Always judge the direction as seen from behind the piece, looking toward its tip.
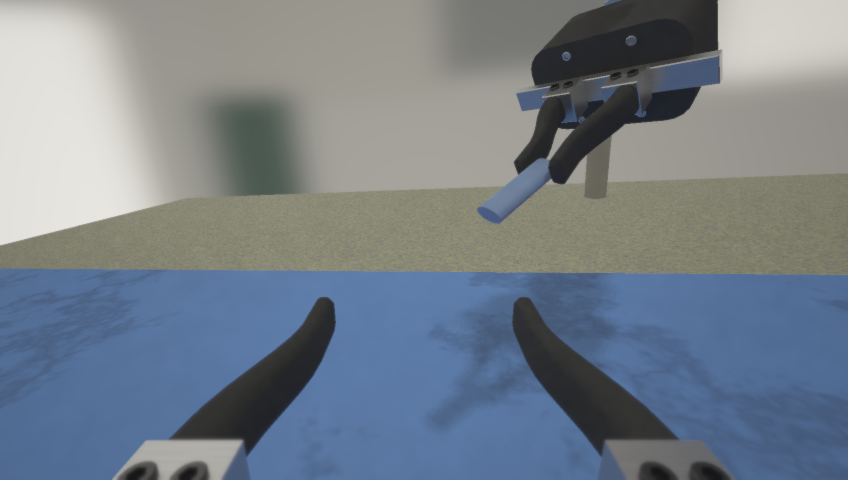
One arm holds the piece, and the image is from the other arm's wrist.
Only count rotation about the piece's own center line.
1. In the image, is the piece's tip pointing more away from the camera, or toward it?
toward
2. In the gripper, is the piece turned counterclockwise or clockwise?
counterclockwise
